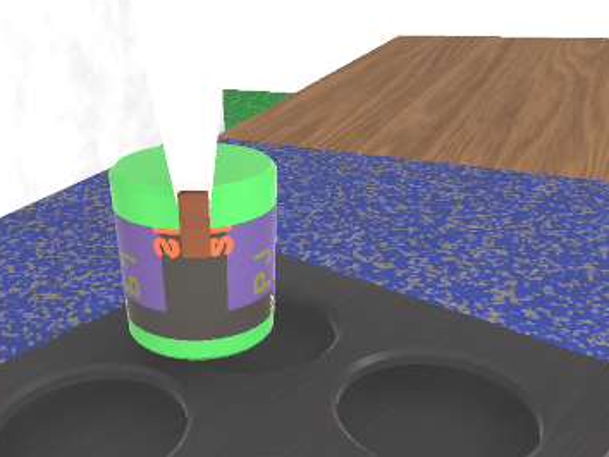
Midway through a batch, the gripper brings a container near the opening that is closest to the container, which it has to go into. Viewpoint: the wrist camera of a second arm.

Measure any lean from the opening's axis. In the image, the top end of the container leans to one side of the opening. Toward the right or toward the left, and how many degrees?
Toward the right, 1.6°
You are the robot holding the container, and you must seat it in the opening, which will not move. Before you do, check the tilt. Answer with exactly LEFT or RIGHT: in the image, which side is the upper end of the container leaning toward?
RIGHT
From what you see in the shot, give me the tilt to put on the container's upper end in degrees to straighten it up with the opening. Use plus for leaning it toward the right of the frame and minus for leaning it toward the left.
-1.6°
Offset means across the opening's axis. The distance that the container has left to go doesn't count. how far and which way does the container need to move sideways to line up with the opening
19.7 mm right
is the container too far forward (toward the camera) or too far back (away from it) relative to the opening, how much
too far forward, 4.9 mm
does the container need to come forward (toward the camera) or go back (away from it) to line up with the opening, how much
back, 4.9 mm
